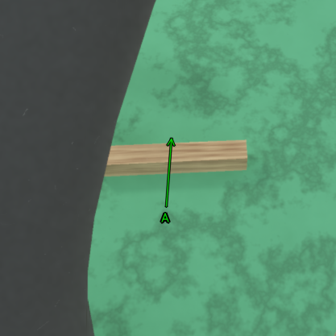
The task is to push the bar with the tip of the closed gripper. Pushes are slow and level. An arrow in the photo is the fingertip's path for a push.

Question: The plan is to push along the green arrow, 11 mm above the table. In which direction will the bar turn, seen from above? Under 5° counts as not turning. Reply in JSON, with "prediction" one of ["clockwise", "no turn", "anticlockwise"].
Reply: {"prediction": "clockwise"}
